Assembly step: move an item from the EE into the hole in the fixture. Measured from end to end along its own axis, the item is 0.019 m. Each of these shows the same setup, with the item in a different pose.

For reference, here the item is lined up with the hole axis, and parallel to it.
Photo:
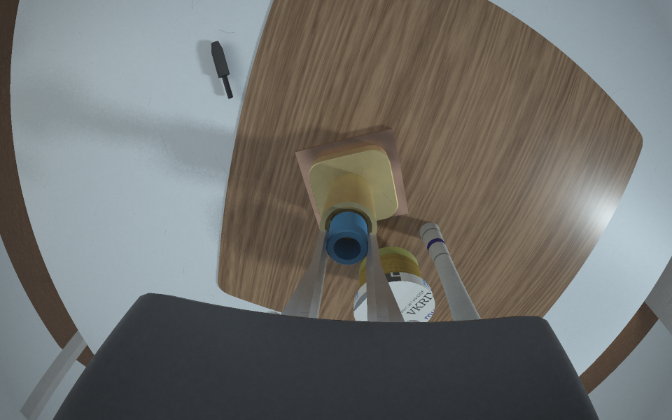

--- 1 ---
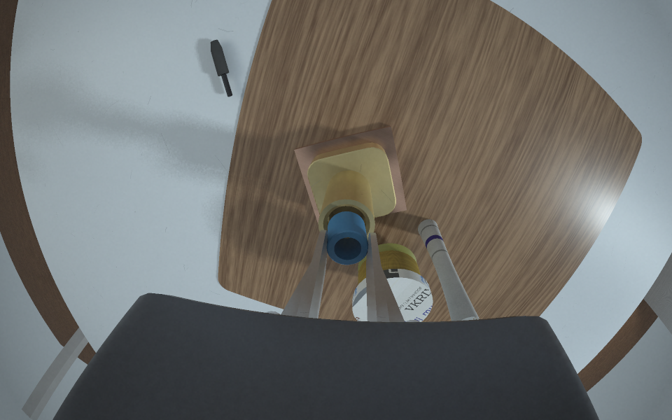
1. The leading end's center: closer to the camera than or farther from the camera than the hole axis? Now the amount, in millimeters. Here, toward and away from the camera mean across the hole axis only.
0.2 mm farther
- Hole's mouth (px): [346, 225]

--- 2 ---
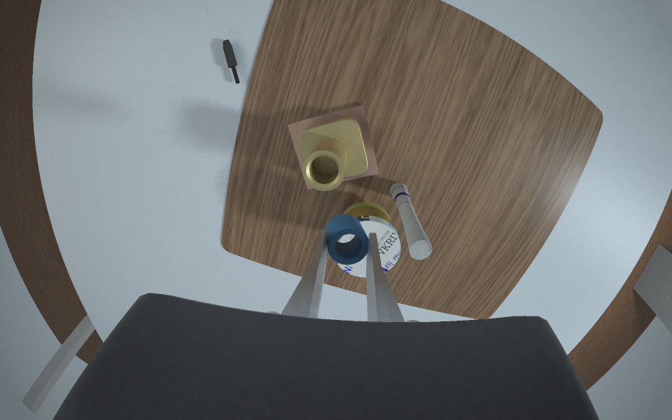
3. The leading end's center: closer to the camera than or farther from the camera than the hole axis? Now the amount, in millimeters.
10.9 mm farther
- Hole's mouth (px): [323, 171]

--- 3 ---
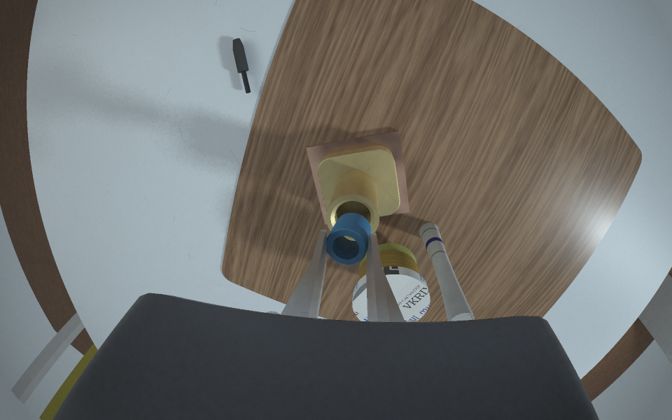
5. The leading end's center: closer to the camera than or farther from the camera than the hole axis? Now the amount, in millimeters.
0.0 mm
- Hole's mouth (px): [352, 219]

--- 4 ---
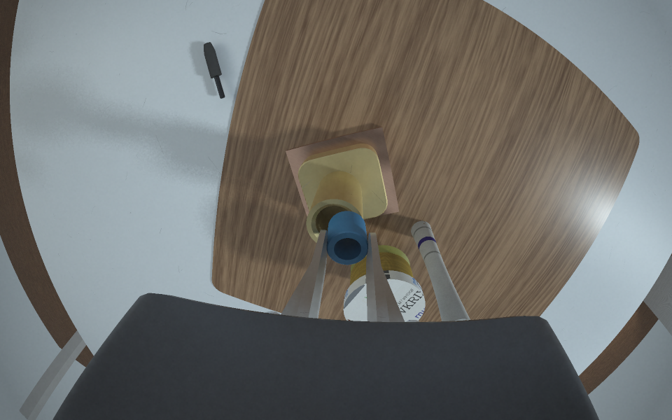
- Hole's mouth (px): [334, 225]

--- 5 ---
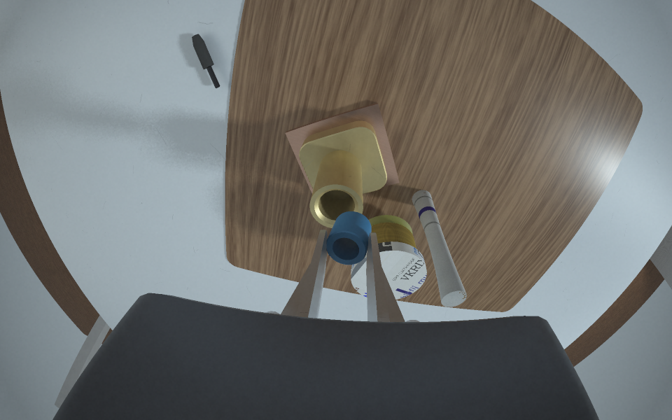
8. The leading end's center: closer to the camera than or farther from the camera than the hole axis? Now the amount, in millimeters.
1.4 mm farther
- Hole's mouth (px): [336, 207]

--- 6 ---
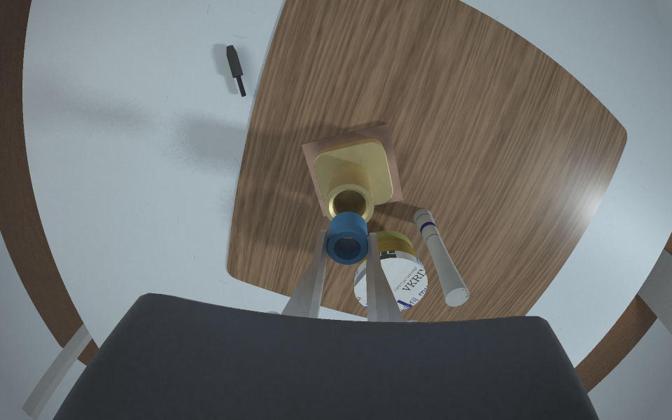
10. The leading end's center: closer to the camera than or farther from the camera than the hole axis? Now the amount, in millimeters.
0.0 mm
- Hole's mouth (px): [349, 207]

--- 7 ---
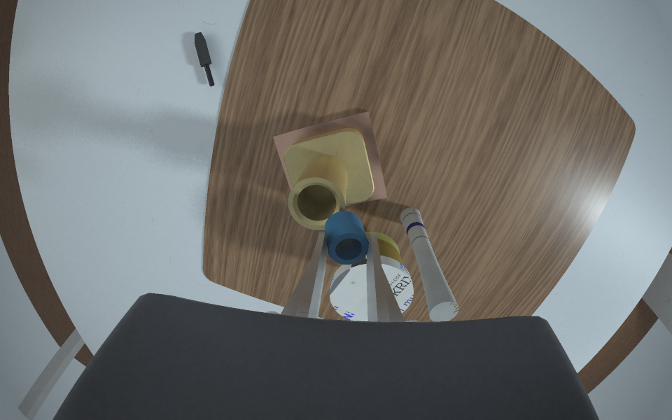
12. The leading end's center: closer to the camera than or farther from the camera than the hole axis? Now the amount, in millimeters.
7.5 mm farther
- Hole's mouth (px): [316, 204]
